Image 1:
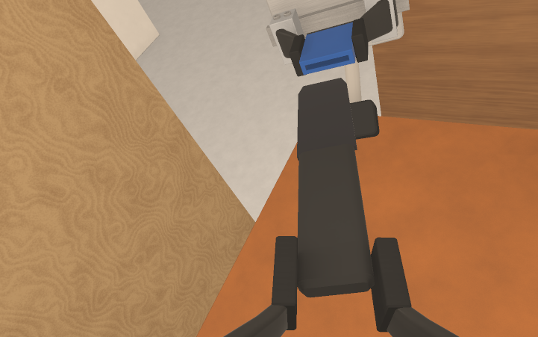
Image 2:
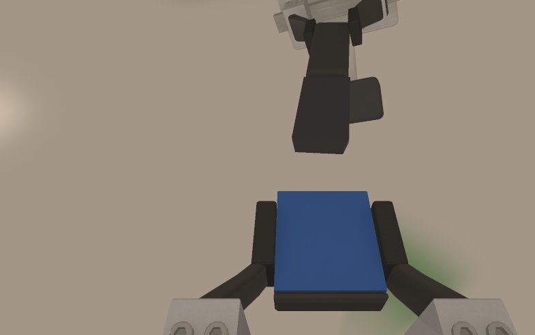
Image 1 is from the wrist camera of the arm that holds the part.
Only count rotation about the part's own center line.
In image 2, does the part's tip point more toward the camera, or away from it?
Toward
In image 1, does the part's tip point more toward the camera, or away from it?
Away
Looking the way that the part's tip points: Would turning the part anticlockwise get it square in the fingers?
No
